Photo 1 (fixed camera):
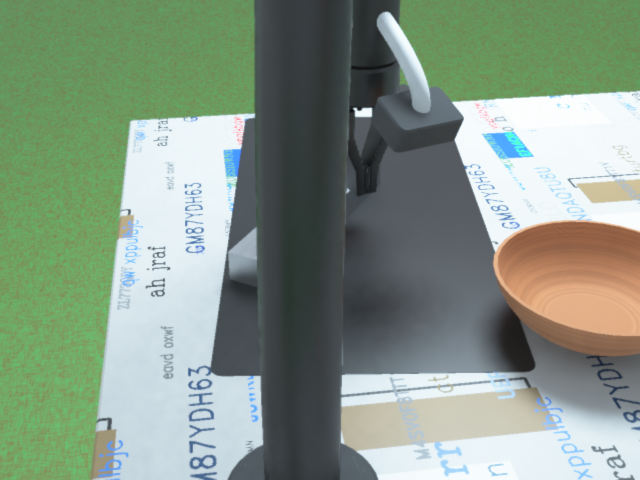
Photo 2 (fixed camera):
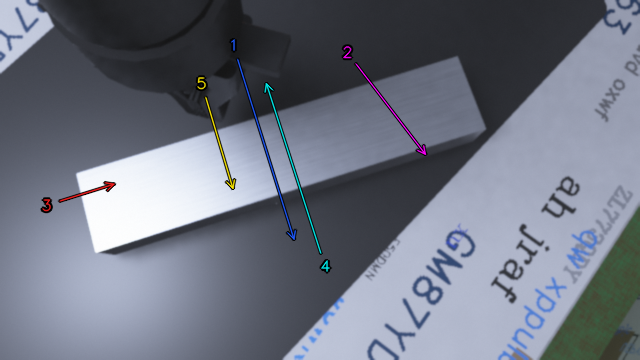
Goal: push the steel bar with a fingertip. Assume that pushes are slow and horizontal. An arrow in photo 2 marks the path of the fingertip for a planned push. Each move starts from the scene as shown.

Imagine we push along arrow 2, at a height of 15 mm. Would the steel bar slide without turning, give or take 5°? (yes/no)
no

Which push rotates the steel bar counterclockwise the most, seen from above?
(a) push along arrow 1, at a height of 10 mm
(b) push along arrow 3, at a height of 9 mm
(a)
